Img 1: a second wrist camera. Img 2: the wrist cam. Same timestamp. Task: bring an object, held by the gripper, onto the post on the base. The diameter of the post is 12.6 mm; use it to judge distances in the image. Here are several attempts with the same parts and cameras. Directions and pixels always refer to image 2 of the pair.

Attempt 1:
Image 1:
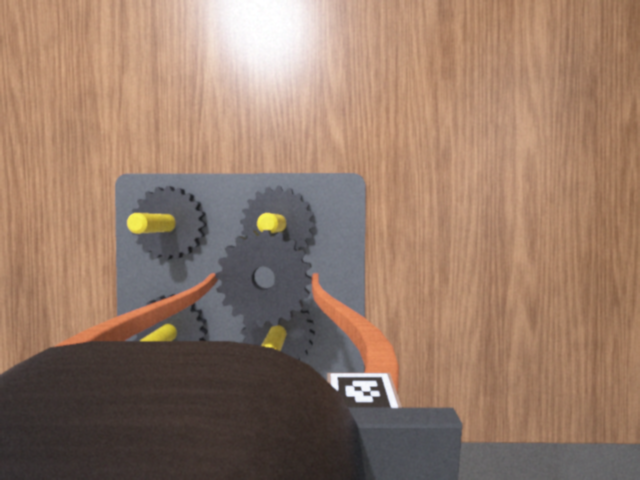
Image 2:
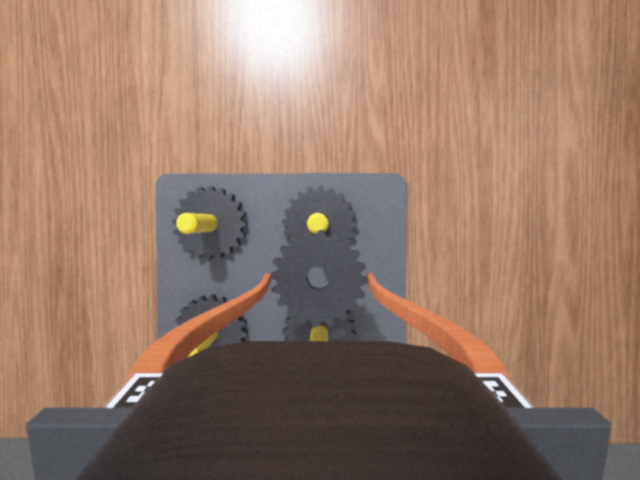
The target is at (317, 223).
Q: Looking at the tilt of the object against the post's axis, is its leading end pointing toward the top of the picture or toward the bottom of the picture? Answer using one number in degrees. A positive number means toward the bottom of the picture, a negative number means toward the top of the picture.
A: 1

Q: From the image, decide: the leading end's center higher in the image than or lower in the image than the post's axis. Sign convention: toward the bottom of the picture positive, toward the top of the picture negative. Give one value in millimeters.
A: 30.7

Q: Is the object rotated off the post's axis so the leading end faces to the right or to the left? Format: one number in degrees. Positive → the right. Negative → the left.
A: 2
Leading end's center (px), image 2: (319, 276)

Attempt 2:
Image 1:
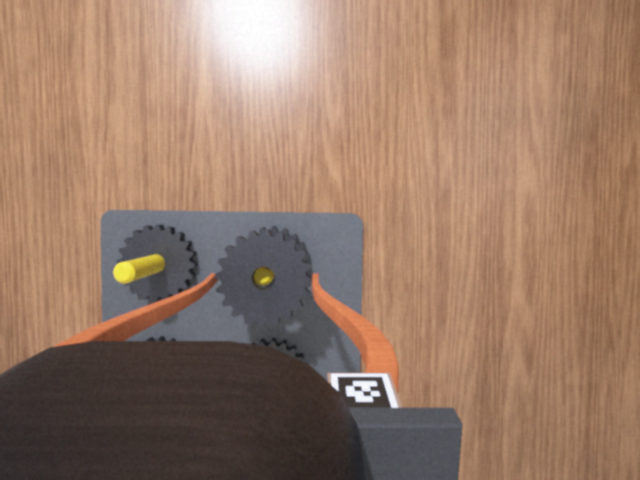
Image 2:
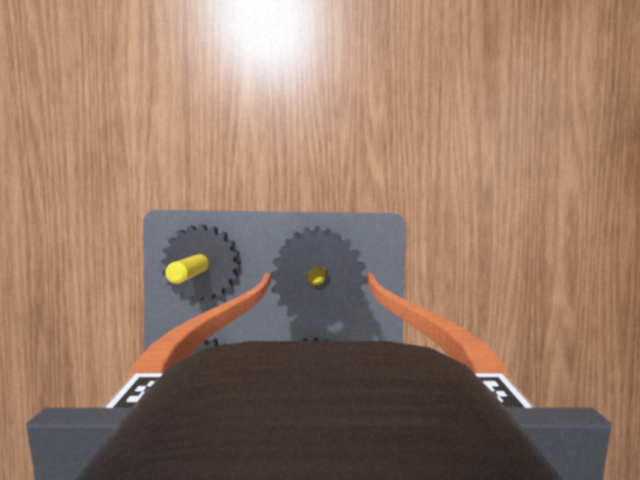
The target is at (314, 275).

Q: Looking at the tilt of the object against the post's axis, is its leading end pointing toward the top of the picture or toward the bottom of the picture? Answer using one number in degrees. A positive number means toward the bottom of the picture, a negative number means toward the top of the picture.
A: 3

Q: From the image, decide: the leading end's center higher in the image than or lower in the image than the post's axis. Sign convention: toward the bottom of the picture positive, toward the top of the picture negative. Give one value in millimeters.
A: 0.4

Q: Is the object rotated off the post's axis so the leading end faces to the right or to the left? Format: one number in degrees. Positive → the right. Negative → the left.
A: 1
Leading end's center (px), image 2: (319, 276)

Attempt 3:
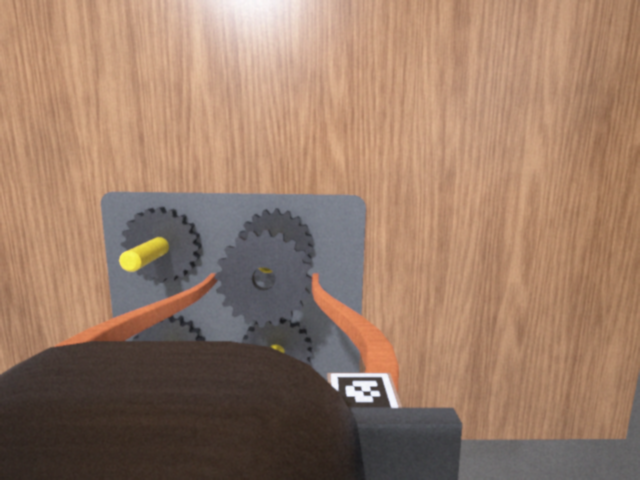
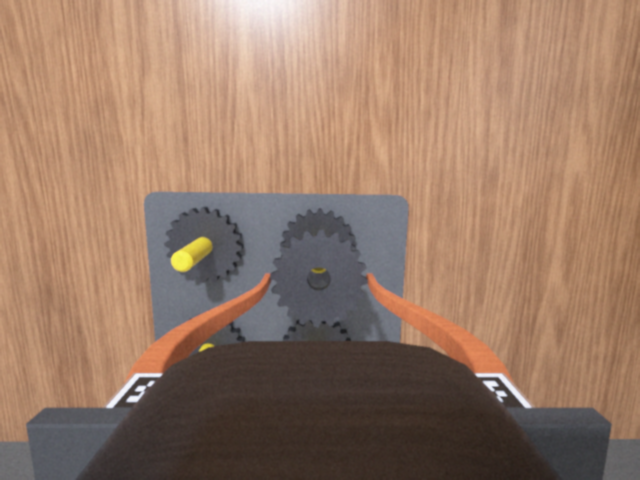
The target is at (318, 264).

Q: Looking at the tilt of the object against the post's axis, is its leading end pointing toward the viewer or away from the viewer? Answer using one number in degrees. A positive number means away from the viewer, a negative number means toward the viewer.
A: 8

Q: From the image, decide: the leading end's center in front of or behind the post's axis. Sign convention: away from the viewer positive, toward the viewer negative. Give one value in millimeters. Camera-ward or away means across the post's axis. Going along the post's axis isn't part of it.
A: 5.6

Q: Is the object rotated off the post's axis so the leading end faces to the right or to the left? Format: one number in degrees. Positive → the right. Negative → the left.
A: 0
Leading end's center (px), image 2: (318, 276)
